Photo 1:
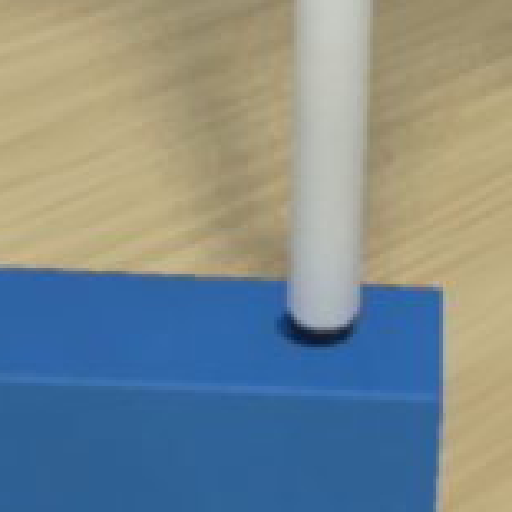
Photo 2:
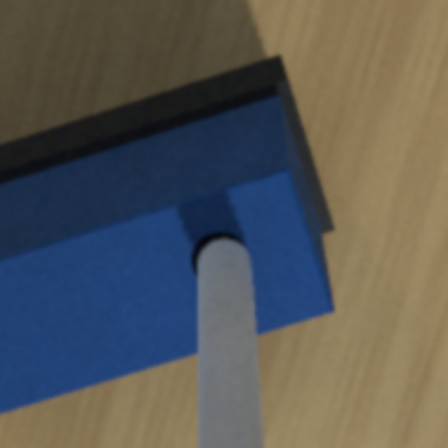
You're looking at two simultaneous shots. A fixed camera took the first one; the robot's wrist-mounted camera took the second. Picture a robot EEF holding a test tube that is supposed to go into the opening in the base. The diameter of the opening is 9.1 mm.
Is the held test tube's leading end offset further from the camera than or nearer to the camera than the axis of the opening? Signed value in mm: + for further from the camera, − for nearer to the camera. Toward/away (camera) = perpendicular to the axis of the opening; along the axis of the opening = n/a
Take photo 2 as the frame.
-0.2
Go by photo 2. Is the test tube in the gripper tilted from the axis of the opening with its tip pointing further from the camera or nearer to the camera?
Nearer
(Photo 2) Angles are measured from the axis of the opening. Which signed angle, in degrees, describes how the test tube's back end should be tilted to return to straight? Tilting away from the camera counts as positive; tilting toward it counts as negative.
-3.1°
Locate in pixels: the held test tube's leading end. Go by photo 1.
(323, 311)
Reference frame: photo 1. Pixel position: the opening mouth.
(316, 326)
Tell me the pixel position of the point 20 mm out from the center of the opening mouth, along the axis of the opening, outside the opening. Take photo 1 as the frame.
(321, 171)
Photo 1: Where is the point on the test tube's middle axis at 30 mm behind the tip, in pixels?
(330, 81)
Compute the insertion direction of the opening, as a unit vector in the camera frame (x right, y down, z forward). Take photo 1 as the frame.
[-0.07, 0.83, 0.56]
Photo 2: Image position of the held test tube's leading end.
(224, 262)
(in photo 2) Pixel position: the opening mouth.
(220, 259)
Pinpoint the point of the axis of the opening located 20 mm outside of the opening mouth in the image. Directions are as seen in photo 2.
(219, 301)
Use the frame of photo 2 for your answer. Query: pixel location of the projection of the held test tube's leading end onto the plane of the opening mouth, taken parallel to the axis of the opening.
(224, 258)
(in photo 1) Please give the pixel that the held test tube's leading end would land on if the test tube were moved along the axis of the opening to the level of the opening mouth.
(322, 326)
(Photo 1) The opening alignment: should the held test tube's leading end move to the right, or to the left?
Left
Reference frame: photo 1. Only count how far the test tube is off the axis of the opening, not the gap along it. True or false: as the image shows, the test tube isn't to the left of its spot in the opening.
True
